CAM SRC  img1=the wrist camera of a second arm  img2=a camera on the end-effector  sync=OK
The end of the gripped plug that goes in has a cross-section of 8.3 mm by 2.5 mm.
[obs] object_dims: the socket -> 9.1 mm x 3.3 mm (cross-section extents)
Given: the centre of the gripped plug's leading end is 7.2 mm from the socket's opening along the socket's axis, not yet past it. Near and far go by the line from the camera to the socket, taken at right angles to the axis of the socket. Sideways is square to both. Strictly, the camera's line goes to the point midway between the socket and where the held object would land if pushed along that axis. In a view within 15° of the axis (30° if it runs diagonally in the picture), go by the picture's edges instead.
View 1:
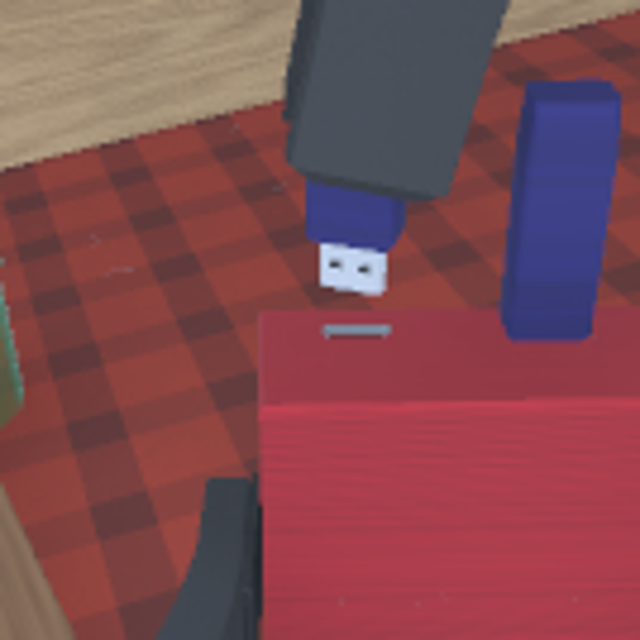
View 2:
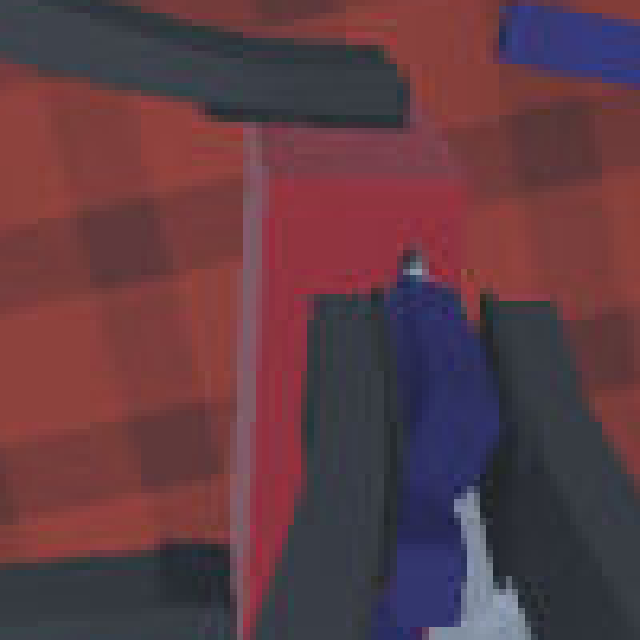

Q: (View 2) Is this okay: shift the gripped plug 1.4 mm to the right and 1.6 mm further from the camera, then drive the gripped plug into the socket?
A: No. Swing the gripped plug's rear end 2° nearer to the camera, pivoting on its tip. Turn it 19° anticlockwise, as seen from its rear end. Then make that move, and push it straight in.

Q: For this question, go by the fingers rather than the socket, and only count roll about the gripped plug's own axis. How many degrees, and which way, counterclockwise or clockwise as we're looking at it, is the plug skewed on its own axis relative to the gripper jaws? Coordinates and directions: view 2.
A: 19 degrees clockwise

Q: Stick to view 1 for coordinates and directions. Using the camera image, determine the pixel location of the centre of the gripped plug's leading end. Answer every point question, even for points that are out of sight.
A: (351, 286)

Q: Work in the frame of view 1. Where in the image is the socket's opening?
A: (356, 330)

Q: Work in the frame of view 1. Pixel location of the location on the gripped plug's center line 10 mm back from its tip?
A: (356, 211)

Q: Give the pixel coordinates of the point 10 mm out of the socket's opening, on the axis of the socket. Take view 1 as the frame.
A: (358, 259)

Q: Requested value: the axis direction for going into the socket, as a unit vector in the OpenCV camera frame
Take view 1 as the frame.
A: [0.00, 0.80, 0.60]

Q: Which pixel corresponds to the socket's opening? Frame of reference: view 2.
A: (411, 283)

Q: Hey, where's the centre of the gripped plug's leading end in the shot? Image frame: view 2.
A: (403, 297)

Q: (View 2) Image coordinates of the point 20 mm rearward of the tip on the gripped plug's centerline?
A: (426, 370)

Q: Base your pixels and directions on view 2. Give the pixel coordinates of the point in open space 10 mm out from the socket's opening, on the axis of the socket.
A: (422, 313)

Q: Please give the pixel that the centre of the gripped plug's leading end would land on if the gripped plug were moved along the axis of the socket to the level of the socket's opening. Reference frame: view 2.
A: (395, 276)

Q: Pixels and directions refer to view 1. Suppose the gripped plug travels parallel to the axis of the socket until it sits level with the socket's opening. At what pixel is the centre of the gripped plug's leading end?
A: (350, 337)
